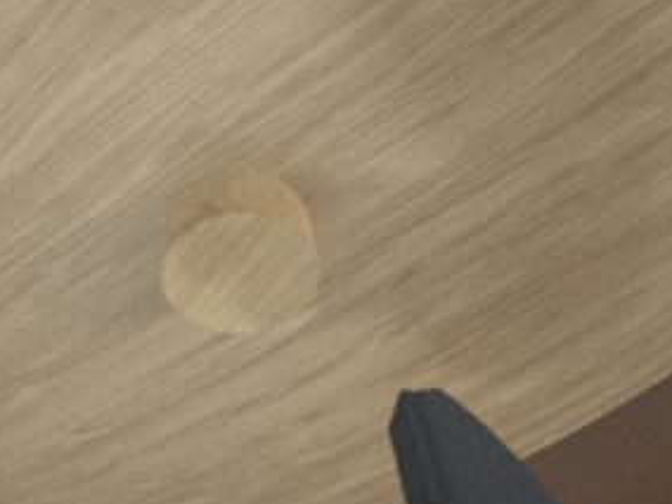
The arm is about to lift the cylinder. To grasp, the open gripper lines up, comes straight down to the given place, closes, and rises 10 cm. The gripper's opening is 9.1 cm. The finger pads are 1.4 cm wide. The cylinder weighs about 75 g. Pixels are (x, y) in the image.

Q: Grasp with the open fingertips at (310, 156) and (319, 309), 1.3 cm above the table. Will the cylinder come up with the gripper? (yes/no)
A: no
